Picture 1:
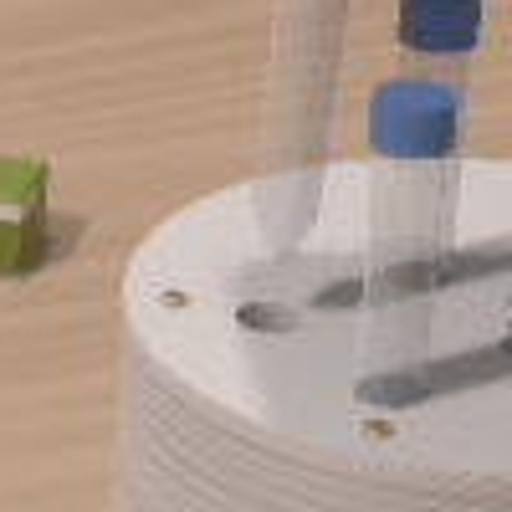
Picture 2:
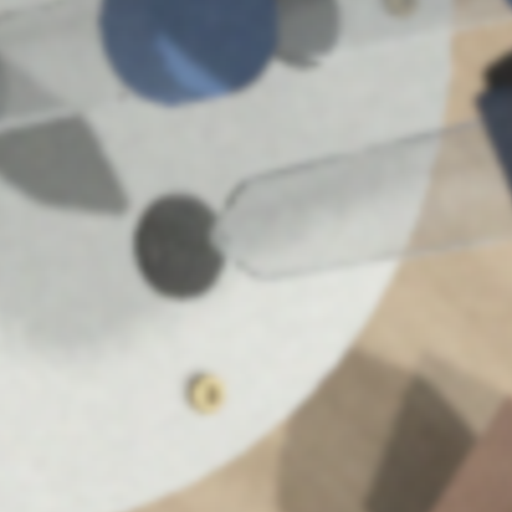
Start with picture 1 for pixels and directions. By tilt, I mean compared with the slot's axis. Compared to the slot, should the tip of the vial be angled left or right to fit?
Right.
